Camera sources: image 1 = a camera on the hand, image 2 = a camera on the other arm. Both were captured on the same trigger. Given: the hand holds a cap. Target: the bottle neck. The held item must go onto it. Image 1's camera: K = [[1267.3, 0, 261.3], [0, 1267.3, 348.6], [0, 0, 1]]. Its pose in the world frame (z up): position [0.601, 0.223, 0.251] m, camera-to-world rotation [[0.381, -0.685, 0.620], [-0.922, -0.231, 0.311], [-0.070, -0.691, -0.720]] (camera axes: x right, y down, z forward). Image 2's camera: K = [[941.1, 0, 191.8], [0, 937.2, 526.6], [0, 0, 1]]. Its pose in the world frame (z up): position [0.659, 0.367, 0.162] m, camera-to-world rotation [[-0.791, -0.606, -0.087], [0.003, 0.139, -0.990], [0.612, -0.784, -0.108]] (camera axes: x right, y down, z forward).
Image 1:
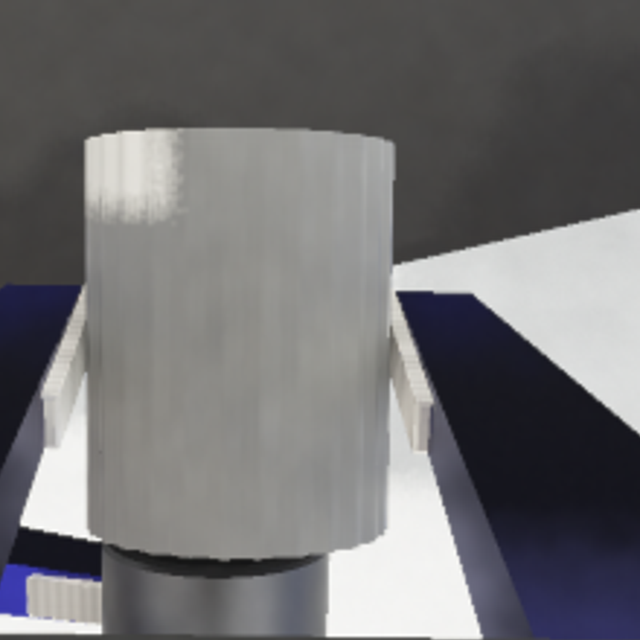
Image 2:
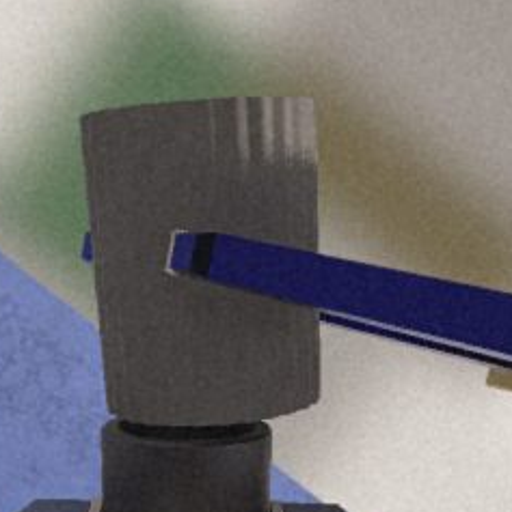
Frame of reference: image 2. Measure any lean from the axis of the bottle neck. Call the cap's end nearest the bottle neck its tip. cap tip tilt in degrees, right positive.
4.0

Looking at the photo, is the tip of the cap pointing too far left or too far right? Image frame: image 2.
It's pointing too far right.

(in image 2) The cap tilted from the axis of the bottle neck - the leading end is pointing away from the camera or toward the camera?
away

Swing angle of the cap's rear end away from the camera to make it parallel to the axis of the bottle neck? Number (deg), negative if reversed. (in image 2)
2.1

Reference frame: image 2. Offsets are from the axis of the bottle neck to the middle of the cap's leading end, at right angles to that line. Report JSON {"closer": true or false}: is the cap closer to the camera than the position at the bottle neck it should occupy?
{"closer": false}

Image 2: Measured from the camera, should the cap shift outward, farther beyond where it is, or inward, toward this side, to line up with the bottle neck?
Inward
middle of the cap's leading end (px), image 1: x=237, y=525
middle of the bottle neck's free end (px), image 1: x=215, y=537
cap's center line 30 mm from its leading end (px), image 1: x=239, y=165
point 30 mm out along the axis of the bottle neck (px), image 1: x=220, y=192
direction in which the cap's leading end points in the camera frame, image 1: [-0.01, 1.00, 0.06]
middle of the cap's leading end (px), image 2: x=213, y=400
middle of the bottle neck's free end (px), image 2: x=186, y=425
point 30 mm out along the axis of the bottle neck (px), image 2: x=188, y=148
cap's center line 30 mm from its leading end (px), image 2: x=198, y=127
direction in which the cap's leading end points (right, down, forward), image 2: [0.06, 0.94, 0.34]
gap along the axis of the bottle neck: 2 mm
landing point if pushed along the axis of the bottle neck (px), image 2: x=213, y=419
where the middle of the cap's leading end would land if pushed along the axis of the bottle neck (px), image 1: x=236, y=551

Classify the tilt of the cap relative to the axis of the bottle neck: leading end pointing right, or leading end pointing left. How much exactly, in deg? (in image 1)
right, 0.5 degrees
